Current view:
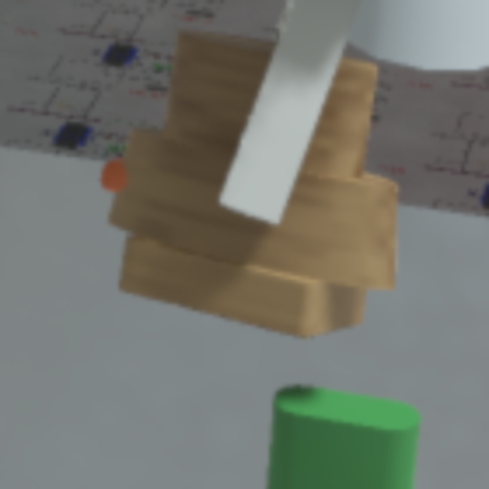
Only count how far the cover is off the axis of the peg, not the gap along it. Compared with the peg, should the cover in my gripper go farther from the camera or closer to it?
It should go closer to the camera.
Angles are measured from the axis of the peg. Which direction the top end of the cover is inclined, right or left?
It is inclined to the right.
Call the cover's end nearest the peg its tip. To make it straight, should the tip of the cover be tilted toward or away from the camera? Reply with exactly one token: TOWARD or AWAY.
AWAY
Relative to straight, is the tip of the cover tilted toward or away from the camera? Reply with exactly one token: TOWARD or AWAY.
TOWARD
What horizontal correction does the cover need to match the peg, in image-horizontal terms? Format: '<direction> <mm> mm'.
right 18.2 mm
